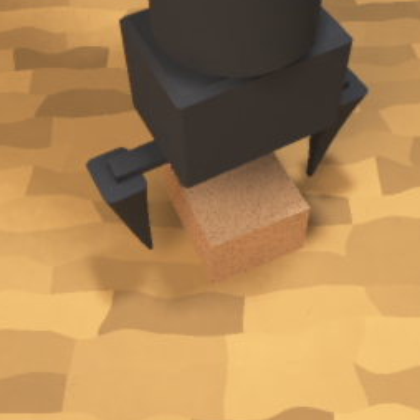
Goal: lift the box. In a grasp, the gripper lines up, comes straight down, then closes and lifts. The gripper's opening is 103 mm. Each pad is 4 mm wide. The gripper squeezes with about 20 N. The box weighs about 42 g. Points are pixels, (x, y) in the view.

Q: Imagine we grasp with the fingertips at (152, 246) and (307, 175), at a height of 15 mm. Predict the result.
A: It's held firmly, and lifts cleanly.
